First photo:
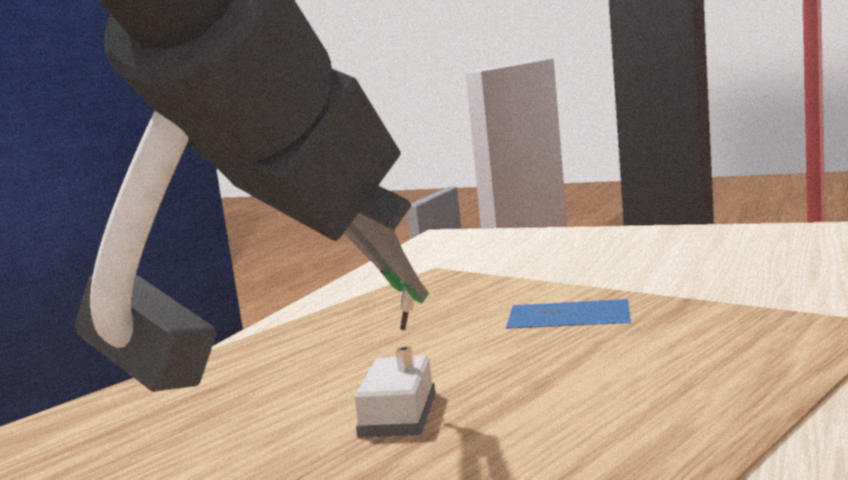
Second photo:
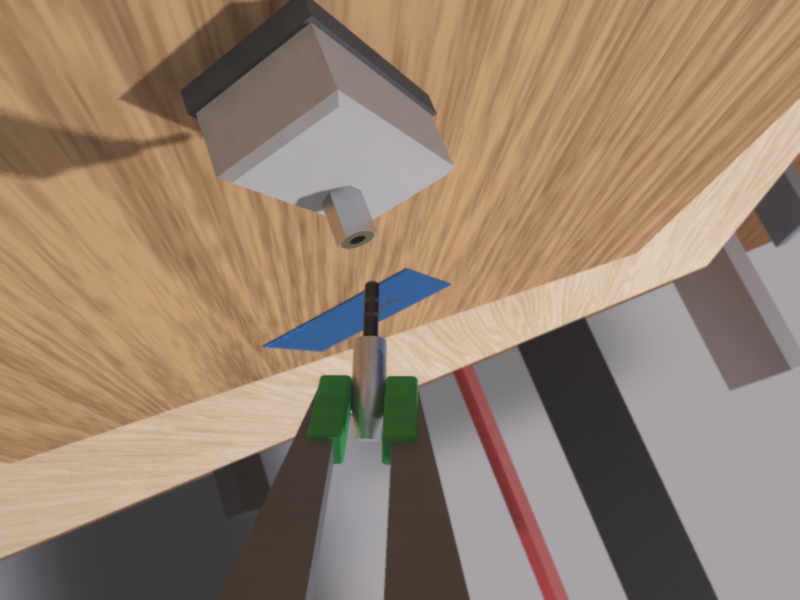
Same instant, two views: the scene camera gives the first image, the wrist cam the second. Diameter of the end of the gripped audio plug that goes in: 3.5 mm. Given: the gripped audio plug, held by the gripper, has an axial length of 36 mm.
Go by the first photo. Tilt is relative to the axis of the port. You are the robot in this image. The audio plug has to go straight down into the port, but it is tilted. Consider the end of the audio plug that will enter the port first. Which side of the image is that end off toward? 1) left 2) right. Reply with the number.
1

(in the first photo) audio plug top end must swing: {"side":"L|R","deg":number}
{"side":"L","deg":14}

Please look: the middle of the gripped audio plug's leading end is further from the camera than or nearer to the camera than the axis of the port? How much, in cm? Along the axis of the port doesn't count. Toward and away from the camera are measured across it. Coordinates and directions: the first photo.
further, 0.04 cm

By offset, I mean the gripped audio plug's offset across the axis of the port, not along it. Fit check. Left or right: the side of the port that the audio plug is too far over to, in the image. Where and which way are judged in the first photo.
Right

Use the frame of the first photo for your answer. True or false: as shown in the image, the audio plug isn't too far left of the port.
True

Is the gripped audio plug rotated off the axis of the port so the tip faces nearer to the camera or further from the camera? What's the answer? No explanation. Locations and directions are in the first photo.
further

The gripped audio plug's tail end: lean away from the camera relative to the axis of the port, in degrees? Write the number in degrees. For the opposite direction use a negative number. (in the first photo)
-16
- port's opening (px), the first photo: [403, 348]
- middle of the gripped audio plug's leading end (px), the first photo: [402, 329]
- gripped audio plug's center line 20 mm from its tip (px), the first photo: [408, 298]
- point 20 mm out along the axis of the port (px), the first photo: [399, 314]
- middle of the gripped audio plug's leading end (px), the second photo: [372, 282]
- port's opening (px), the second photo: [357, 239]
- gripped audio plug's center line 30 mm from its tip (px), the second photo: [368, 410]
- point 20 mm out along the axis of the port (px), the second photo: [386, 315]
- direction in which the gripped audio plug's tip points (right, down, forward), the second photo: [0.02, -0.94, 0.33]
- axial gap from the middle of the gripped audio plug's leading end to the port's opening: 1.11 cm
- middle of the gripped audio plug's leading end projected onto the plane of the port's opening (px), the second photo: [356, 241]
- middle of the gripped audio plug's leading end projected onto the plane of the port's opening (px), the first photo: [405, 348]

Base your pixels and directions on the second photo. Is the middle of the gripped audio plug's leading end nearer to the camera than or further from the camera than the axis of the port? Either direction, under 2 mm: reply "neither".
neither
